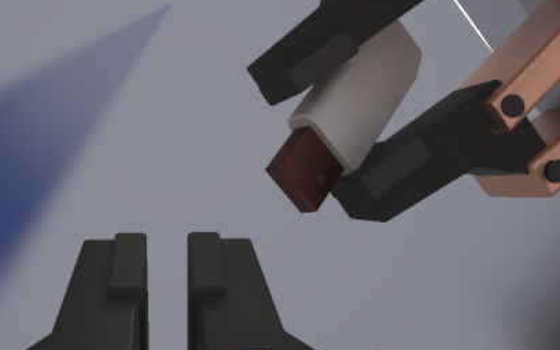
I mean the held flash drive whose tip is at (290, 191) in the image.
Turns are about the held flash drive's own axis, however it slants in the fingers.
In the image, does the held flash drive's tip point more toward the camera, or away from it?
toward
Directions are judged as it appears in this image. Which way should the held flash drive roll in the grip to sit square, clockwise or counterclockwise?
counterclockwise
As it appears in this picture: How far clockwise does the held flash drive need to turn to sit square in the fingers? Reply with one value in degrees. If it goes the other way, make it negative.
-10.0
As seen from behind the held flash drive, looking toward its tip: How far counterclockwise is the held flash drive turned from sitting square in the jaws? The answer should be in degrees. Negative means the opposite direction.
+10.0
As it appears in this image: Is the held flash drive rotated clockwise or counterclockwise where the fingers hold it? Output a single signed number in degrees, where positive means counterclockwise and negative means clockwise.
-10.0
